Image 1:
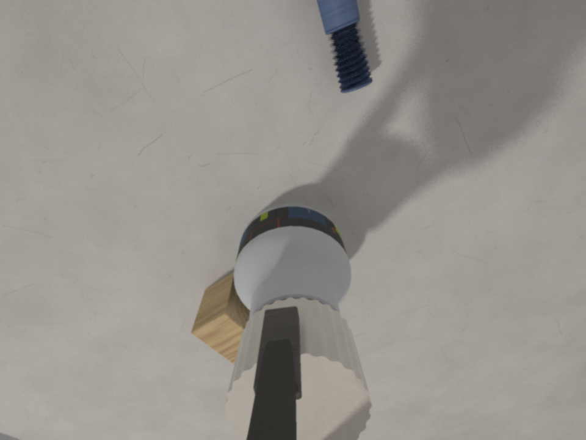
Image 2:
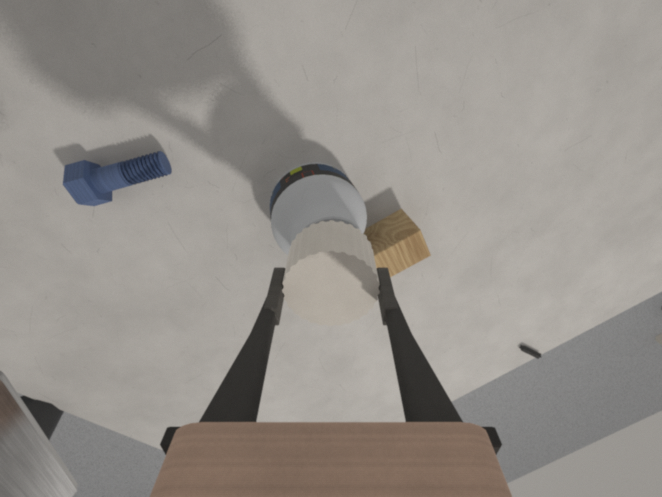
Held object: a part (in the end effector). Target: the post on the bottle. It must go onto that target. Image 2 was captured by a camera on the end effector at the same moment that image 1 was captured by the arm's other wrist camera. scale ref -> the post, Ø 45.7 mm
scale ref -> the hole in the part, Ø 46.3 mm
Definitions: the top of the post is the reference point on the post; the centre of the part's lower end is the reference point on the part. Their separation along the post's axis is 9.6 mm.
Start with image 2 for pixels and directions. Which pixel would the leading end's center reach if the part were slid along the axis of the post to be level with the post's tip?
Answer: (327, 249)
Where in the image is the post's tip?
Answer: (330, 249)
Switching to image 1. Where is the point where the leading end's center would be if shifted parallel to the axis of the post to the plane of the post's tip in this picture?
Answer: (296, 328)
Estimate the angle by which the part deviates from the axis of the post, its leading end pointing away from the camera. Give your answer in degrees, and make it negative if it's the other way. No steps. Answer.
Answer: 11.4
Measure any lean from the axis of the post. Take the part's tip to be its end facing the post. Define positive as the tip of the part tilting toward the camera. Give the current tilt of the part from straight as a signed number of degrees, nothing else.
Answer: -11.4
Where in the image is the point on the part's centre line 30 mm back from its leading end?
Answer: (298, 408)
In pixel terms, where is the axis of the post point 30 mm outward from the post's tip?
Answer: (298, 394)
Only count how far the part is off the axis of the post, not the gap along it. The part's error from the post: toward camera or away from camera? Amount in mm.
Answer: Toward camera, 1.4 mm.
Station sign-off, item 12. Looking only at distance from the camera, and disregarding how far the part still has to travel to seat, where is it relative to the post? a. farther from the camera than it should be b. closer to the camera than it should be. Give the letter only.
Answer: b
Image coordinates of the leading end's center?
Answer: (297, 345)
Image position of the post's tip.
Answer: (295, 330)
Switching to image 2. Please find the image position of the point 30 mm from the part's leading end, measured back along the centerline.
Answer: (330, 290)
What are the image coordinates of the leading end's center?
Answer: (330, 257)
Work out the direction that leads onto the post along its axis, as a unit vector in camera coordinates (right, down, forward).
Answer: [-0.20, -0.53, 0.83]
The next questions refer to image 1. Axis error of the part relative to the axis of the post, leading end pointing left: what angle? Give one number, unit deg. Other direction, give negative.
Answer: -1.5
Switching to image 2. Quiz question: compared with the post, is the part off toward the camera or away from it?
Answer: Toward it
